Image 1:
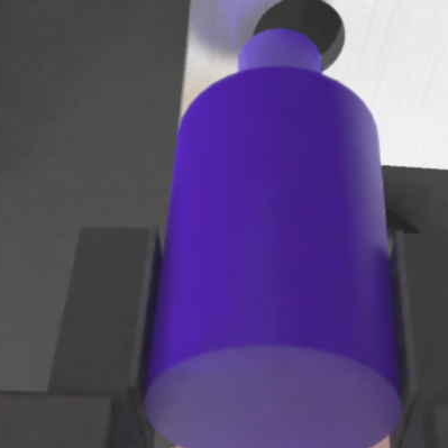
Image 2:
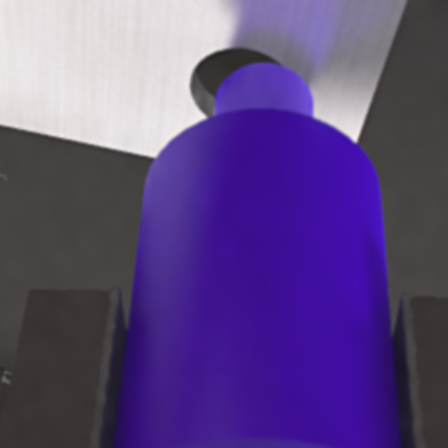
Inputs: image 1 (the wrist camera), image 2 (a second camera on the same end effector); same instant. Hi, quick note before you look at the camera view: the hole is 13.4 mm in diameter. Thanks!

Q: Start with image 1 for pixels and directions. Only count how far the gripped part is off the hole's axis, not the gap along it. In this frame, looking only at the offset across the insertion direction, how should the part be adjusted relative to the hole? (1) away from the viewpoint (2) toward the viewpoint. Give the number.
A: 2
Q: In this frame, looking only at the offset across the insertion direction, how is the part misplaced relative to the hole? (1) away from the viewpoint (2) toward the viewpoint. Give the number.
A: 1
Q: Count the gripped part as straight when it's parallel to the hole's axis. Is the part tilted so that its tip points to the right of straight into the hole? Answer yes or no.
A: yes
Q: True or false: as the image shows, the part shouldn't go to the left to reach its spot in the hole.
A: True
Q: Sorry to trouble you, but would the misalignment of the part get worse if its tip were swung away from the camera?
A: No
